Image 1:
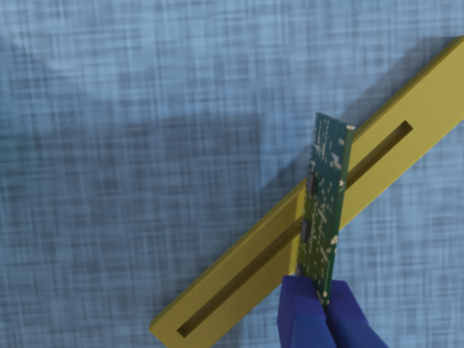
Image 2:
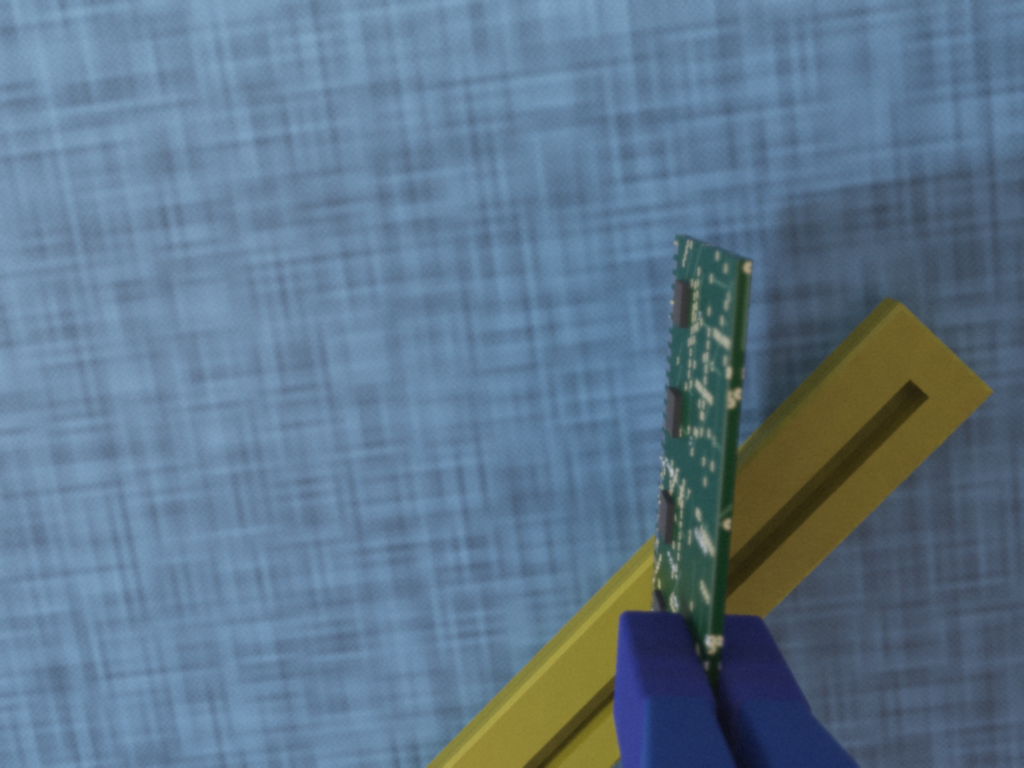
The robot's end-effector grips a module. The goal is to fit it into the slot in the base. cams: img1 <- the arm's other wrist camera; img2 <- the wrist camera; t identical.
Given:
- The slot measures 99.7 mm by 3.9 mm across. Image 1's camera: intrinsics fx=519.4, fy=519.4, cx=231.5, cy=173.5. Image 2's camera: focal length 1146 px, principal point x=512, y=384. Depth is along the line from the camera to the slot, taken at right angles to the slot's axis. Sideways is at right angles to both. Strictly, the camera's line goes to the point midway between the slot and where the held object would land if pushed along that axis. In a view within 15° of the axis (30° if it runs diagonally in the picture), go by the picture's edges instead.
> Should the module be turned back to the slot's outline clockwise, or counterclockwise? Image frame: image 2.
clockwise
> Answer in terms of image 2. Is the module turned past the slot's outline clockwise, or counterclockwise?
counterclockwise
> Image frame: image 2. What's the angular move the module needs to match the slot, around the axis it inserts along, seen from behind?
40 degrees clockwise
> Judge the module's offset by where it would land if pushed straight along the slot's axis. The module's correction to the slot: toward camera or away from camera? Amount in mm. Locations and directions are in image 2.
Away from camera, 10.2 mm.
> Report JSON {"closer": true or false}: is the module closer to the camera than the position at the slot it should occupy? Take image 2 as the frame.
{"closer": true}
